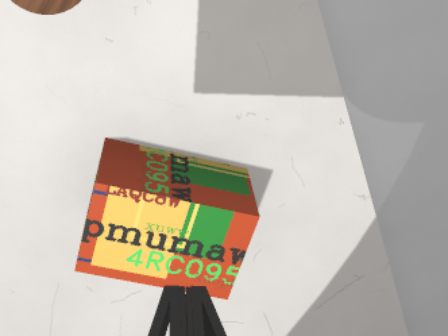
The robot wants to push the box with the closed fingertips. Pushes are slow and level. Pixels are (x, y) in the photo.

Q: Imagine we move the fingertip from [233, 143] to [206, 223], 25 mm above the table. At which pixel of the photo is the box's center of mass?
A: [165, 217]

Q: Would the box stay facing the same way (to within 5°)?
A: No.
